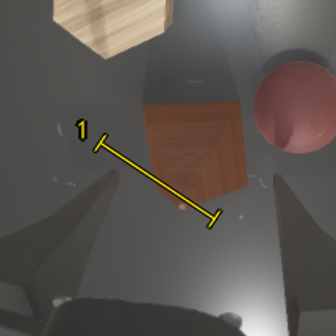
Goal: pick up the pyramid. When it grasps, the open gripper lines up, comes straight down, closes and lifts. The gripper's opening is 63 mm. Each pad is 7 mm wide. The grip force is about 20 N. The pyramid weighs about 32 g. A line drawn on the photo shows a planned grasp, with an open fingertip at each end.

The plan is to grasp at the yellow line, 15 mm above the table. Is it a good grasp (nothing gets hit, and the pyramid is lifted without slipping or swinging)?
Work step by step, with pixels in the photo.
Open fingertips: (100, 143) and (214, 218)
Way in: clear.
The fingers overlap it by 10 mm from their tips.
They meet a corner or a slope.
That's too steep for friction to hold.
Answer: No.
